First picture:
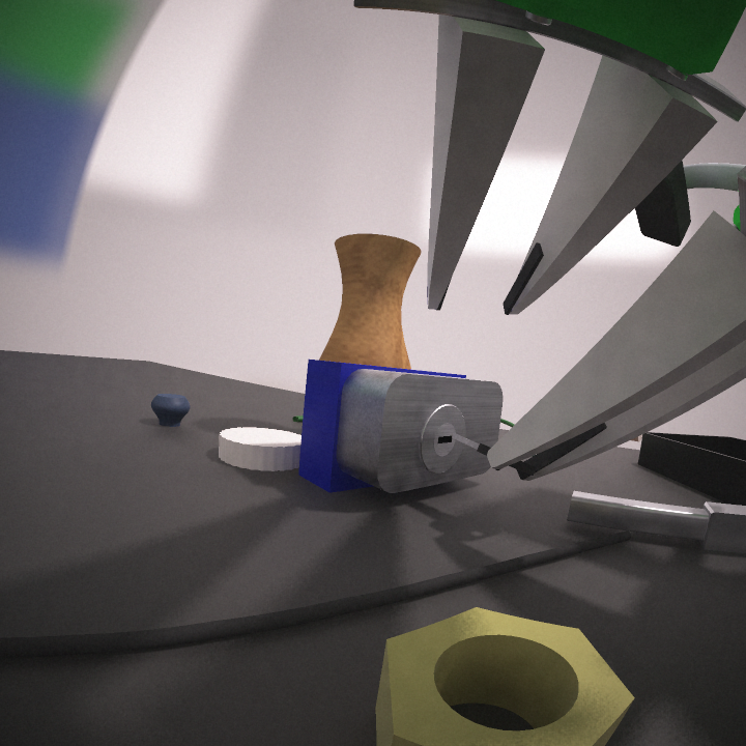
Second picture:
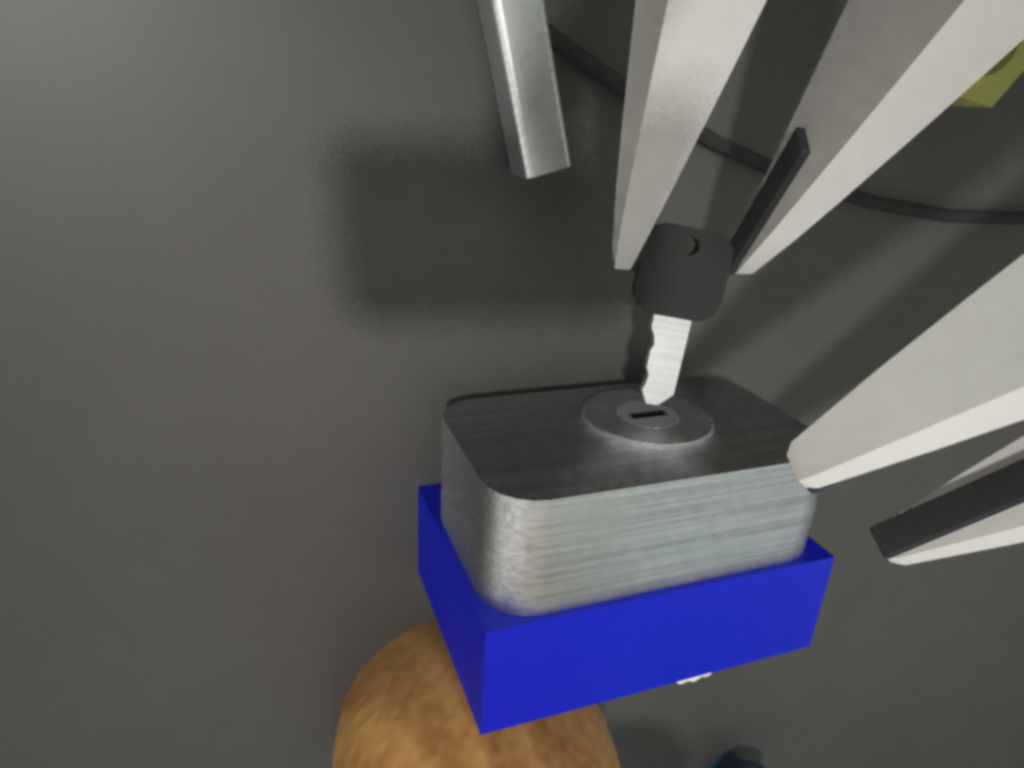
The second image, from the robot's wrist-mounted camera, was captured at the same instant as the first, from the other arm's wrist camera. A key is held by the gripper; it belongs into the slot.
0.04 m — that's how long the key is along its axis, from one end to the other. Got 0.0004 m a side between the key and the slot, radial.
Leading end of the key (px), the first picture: (454, 436)
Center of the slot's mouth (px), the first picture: (445, 439)
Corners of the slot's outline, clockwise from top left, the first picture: (438, 436), (452, 435), (451, 442), (437, 443)
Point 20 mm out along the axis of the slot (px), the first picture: (483, 449)
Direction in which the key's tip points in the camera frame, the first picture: [-0.50, -0.17, 0.85]
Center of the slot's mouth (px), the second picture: (647, 414)
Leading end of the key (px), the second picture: (650, 402)
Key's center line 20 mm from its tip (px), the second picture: (670, 318)
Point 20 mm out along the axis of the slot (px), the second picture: (659, 334)
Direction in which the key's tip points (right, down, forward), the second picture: [-0.18, 0.96, 0.22]
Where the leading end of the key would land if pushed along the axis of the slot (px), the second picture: (648, 419)
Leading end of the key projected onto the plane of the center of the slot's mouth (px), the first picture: (447, 434)
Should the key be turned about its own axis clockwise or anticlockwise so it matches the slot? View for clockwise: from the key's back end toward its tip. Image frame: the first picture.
Anticlockwise
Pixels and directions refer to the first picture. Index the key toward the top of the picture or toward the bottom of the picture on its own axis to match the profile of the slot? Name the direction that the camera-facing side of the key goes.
Down
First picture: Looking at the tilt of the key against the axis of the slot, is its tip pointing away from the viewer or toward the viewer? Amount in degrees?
9 degrees away
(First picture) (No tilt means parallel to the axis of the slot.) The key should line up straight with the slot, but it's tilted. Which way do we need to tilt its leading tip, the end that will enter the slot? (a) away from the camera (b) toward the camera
b
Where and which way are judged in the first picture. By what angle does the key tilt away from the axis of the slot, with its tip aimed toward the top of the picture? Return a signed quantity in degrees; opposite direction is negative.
8
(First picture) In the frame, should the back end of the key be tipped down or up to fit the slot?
up
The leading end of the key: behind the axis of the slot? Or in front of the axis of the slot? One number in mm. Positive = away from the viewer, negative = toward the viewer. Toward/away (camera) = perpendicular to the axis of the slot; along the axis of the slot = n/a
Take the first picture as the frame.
0.7
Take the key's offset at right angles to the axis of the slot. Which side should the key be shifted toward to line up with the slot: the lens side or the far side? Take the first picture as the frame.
the lens side
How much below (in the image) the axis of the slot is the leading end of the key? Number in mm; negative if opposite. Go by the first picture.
-2.5
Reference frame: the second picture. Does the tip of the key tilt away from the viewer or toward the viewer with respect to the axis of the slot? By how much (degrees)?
11 degrees toward
